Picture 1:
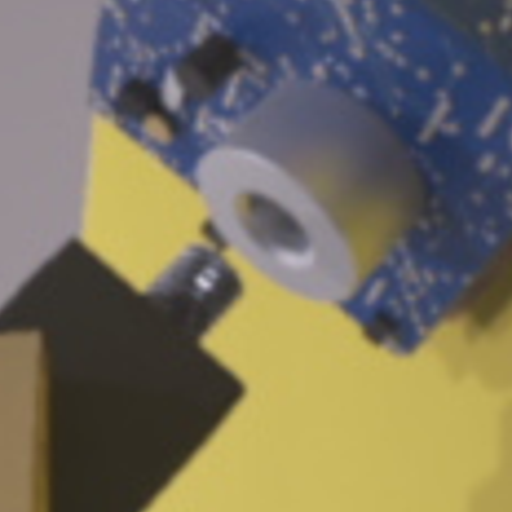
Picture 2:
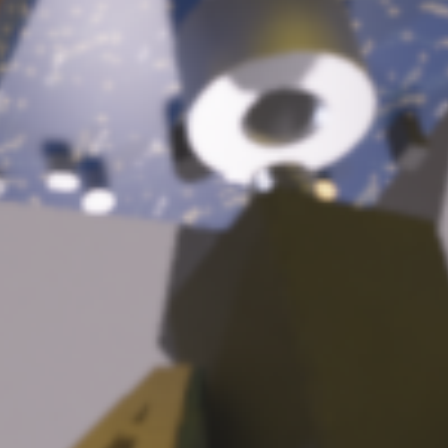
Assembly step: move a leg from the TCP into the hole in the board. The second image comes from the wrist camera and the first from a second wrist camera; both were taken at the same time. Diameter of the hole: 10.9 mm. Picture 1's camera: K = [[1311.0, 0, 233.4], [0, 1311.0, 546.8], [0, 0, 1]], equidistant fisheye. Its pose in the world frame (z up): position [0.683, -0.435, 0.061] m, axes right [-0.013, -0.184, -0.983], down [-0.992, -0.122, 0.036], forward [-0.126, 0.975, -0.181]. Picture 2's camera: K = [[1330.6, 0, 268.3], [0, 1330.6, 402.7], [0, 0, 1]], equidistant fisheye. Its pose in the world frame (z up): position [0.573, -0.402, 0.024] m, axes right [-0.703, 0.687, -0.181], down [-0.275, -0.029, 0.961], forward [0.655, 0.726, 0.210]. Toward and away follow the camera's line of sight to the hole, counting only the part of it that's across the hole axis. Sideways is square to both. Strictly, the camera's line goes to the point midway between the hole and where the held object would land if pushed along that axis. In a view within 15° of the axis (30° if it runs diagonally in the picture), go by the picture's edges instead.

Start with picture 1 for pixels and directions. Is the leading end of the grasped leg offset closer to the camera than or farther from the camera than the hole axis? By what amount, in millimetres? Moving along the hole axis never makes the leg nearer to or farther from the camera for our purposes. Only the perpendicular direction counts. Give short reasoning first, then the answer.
Picture 1: tip at (216, 269), hole at (273, 229)
Picture 2: tip at (279, 180), hole at (283, 118)
Let g be the gap along the axis, d the offset away from picture 1's camera, and s the offset to the right in picture 1
s ≈ -1.7 mm
In picture 1 it looks 8.5 mm out along the axis: 0.89 g + 0.46 d = 8.5
In picture 2 it looks -2.7 mm across the axis (right is positive): 0.7 d + 0.72 s = -2.7
Solving: g = 10.6 mm, d = -2.1 mm
=> 2.1 mm closer
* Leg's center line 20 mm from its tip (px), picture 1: (112, 378)
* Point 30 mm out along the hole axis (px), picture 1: (122, 388)
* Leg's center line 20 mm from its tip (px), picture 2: (310, 302)
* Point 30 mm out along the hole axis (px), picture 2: (330, 294)
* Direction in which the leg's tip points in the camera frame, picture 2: [-0.19, -0.86, 0.48]
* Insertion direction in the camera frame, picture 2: [-0.19, -0.86, 0.48]
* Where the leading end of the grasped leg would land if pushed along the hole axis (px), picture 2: (264, 122)
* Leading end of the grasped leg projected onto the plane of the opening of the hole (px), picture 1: (269, 215)
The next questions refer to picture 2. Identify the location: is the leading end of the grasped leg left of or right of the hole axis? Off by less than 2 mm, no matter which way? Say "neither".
Left
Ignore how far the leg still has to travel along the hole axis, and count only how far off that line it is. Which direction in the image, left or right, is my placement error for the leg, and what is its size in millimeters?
Left, 2.7 mm
